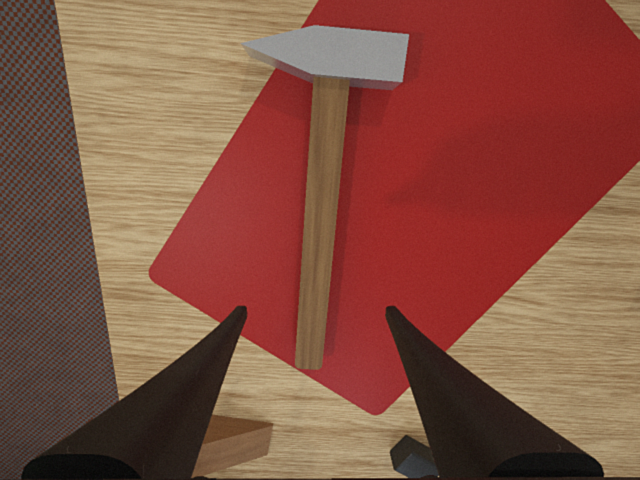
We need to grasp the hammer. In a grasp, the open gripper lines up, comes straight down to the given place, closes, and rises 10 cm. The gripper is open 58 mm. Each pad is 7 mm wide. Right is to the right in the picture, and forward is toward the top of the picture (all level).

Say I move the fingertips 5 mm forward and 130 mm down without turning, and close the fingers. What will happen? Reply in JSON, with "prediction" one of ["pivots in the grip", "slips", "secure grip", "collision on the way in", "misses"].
{"prediction": "pivots in the grip"}
